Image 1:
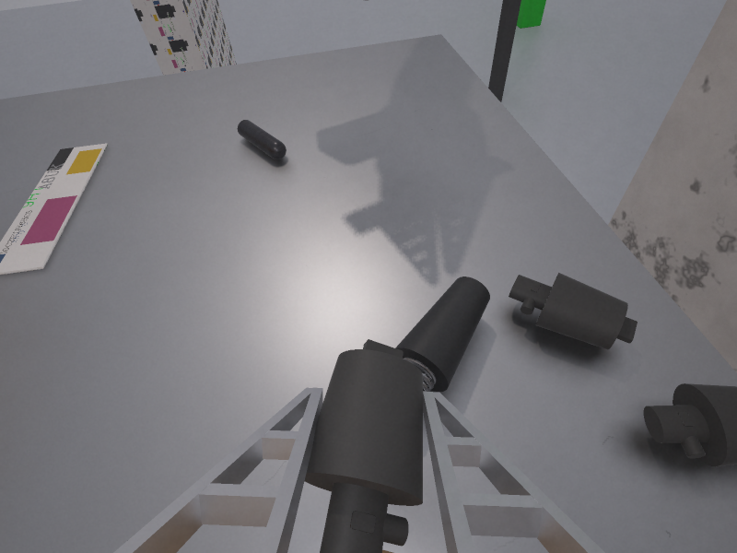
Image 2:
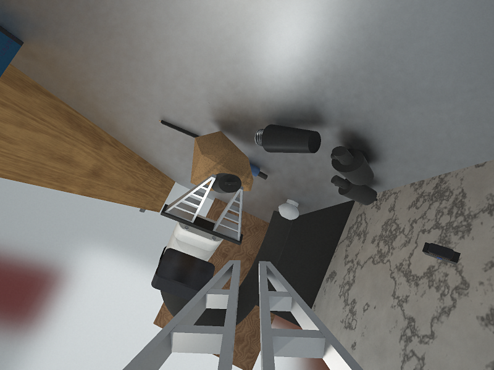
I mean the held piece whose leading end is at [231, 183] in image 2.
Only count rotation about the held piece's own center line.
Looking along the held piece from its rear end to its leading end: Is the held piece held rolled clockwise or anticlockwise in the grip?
Clockwise

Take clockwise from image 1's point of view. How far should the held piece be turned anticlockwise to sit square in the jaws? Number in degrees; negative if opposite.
+22

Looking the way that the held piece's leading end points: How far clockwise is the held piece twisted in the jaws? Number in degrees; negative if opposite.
+22

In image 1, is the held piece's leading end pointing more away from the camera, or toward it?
Away
